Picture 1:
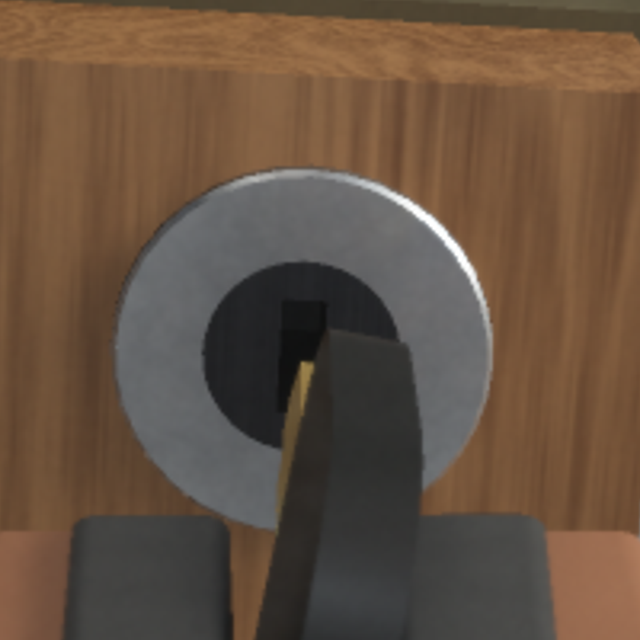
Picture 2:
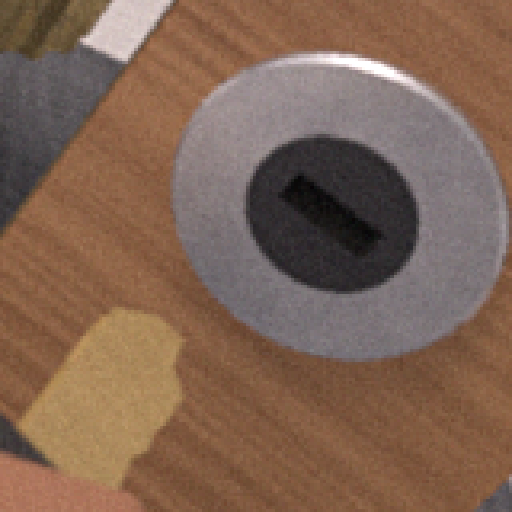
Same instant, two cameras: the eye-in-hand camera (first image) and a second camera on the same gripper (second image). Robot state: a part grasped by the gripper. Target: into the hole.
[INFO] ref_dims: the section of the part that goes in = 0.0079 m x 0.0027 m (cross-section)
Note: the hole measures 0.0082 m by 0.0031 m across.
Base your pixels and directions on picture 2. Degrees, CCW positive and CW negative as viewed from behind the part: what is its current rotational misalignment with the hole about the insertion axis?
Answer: -8°

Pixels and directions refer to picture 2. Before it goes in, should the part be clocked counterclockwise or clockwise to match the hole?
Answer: counterclockwise

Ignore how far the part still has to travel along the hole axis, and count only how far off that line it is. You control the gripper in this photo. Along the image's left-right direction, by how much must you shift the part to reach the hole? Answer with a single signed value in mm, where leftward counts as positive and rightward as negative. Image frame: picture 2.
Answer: -4.9 mm

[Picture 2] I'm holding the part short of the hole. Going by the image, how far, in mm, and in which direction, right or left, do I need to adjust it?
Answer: 4.9 mm, right

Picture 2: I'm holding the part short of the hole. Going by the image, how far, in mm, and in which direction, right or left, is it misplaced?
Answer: 4.9 mm, left

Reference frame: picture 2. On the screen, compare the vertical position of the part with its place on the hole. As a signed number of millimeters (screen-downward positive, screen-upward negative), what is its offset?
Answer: -3.1 mm

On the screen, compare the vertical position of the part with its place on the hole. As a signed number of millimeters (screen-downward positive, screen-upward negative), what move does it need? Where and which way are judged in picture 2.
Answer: +3.1 mm

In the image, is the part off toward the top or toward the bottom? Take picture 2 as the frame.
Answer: Top
